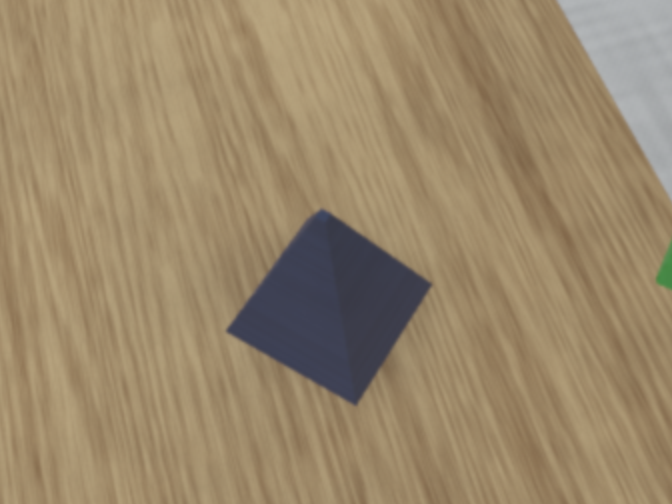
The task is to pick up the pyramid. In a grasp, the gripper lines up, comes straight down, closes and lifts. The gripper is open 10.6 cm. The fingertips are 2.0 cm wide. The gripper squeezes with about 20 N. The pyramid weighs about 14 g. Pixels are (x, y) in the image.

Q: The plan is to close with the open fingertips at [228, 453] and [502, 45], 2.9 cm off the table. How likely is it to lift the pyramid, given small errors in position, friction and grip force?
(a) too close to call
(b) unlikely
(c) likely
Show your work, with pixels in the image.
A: Way in: clear.
The fingers overlap it by 1.0 cm from their tips.
Width at the pads: 1.0 cm
Once gripped, the pads press on it about 20° from head-on.
Weight: about 14 g
Center of mass: [328, 286], 0.1 cm horizontally from the middle of where it's gripped
The pads can hold that.
Answer: c
